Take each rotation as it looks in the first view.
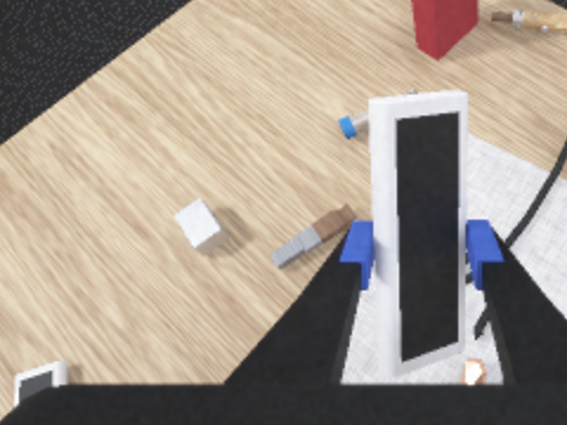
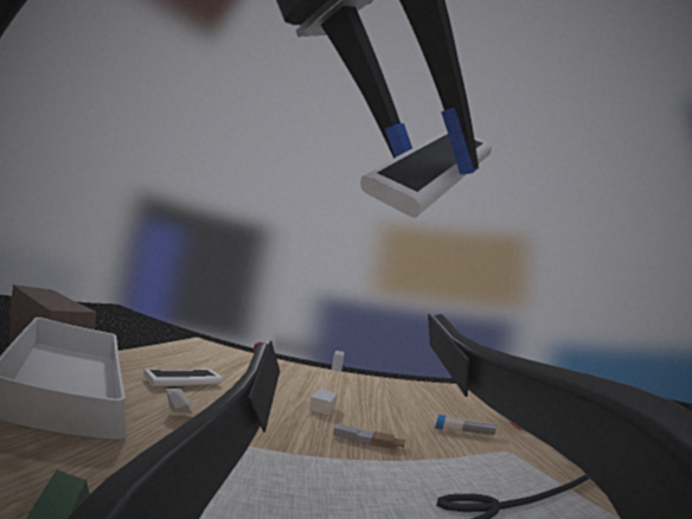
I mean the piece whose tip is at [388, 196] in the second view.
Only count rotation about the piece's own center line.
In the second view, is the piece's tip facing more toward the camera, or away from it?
Toward
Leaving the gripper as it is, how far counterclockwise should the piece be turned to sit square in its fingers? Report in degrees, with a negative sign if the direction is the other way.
-31
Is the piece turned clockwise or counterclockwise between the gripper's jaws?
Counterclockwise
